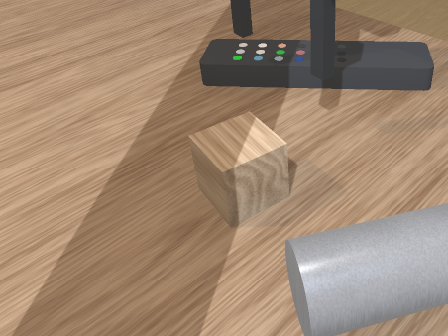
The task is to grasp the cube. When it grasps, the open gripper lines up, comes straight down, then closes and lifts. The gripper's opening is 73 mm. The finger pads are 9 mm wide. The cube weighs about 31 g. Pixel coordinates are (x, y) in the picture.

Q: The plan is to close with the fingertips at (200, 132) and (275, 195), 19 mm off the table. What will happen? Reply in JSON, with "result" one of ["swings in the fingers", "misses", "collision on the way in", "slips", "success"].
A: {"result": "success"}
